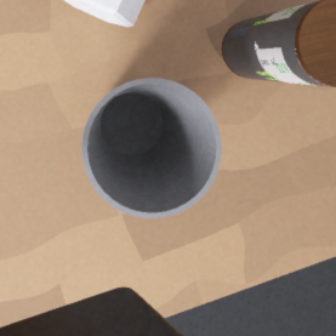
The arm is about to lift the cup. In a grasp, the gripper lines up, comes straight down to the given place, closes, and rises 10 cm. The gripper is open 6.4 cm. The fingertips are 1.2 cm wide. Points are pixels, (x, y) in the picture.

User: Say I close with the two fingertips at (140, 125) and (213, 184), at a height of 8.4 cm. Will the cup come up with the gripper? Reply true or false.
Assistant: true
